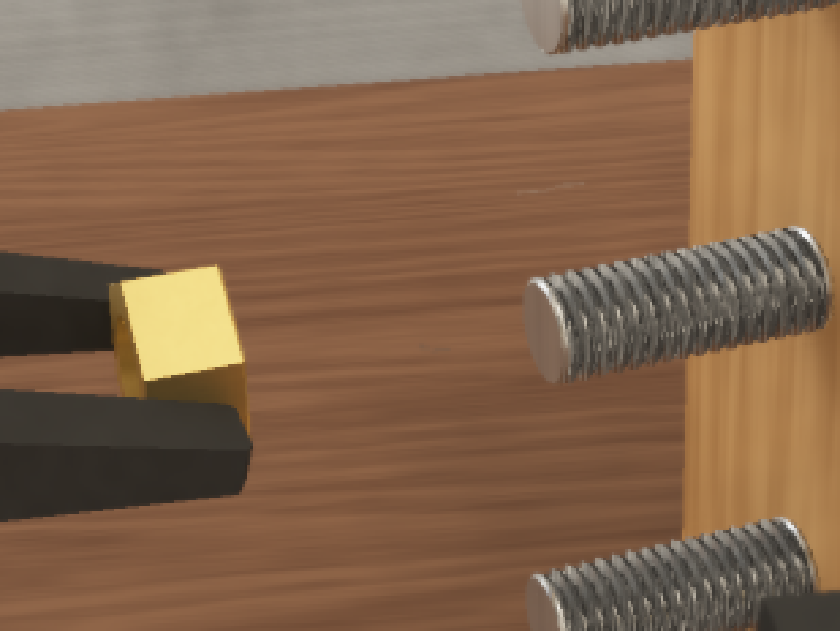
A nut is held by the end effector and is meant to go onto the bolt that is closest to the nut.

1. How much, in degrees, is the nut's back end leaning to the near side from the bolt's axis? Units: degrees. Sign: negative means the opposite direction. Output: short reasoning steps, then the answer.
If it were straight, the nut would be seen about 79° from end-on
It's seen about 80° from end-on
Its back end leans 80 - 79 = 1° to the far side, so its leading end points to the near side
=> -1
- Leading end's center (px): [226, 359]
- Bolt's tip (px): [542, 332]
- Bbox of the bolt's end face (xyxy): [521, 279, 563, 385]
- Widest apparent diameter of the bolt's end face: 109 px
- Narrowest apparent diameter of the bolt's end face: 35 px
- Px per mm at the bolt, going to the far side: 3.7
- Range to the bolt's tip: 19.1 cm
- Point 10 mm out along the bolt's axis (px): [437, 353]
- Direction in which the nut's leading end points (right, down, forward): [0.97, -0.14, 0.21]
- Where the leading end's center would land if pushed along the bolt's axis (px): [540, 296]
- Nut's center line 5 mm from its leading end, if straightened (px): [170, 370]
